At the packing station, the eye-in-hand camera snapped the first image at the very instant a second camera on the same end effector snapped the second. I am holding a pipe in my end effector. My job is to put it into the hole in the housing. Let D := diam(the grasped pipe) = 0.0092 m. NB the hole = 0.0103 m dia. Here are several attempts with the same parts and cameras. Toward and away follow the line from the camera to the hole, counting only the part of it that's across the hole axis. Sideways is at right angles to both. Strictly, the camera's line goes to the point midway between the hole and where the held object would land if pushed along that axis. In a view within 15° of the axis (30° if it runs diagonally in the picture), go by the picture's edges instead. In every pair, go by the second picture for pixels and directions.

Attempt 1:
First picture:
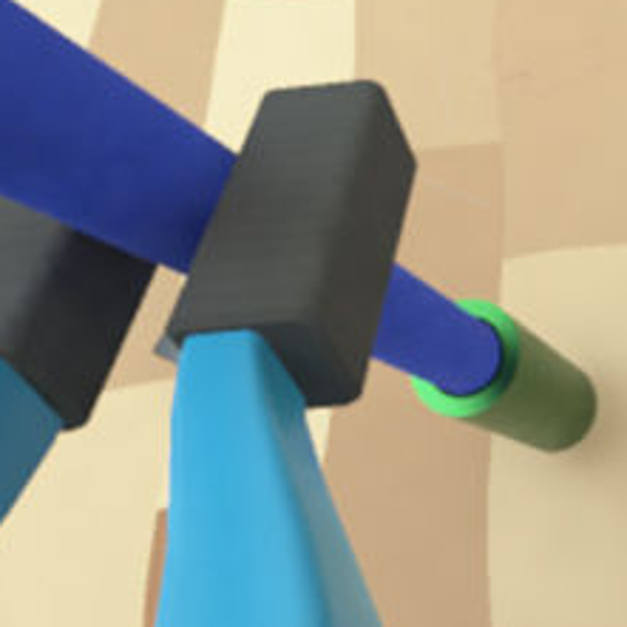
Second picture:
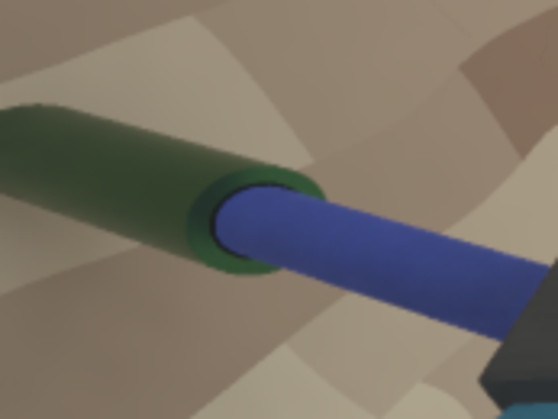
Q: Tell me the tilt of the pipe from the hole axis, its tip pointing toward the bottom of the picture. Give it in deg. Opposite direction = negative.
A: 0
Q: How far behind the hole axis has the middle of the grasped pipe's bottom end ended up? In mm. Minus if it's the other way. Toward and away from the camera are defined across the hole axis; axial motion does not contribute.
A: 0
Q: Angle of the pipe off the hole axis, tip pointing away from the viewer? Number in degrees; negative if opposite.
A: 0
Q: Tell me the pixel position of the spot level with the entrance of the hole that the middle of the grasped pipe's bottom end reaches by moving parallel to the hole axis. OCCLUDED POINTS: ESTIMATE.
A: x=262, y=220
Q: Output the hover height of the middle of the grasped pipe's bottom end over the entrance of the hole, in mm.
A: 0

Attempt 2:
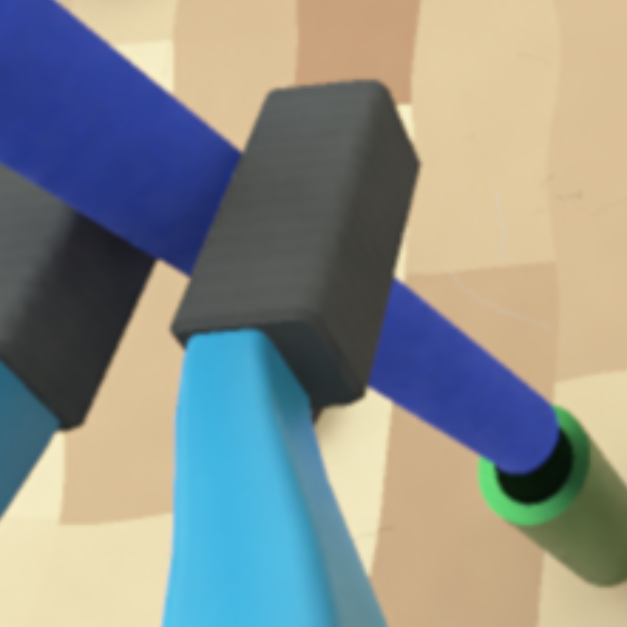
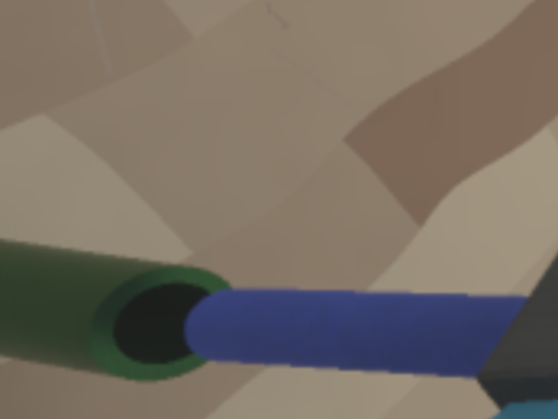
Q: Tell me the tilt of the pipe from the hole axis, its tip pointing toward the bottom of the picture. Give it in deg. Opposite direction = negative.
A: 4
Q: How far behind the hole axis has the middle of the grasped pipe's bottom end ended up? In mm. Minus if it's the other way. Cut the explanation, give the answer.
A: 1
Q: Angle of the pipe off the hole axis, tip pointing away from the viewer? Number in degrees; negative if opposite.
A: 6
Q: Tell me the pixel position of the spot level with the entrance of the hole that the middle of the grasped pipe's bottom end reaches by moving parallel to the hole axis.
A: x=184, y=316
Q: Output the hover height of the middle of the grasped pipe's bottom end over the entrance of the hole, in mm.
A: 8
